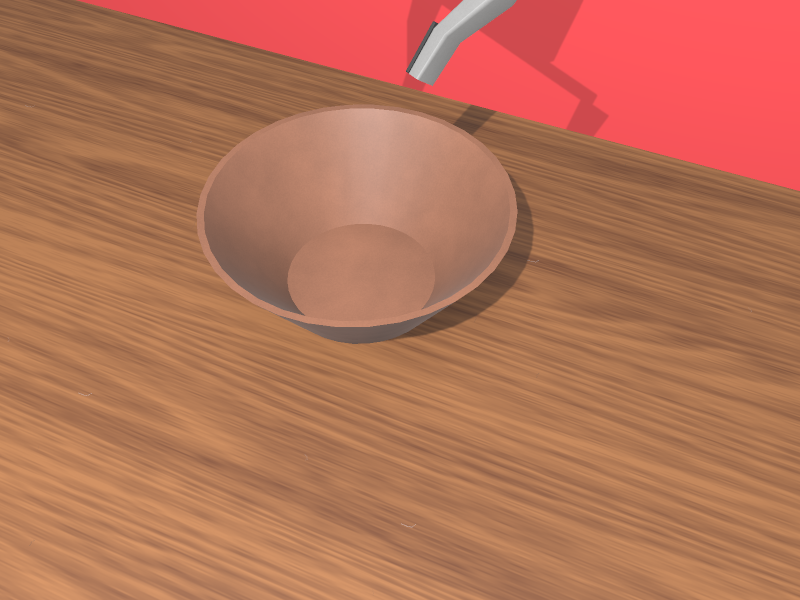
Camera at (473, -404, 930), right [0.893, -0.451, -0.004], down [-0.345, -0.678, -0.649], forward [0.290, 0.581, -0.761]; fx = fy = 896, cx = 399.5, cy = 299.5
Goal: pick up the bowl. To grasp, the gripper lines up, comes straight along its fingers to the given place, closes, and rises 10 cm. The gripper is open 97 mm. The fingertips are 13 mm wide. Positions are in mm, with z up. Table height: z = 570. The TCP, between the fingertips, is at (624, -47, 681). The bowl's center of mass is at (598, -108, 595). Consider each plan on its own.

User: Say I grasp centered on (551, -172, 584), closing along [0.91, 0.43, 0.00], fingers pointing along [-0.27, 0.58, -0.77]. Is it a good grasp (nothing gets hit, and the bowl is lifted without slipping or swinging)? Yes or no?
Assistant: No

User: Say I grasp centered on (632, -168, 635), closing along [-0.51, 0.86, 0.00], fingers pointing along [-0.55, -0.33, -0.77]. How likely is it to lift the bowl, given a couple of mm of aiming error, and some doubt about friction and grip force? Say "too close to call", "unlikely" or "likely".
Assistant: unlikely

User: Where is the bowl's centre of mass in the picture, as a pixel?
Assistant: (359, 248)
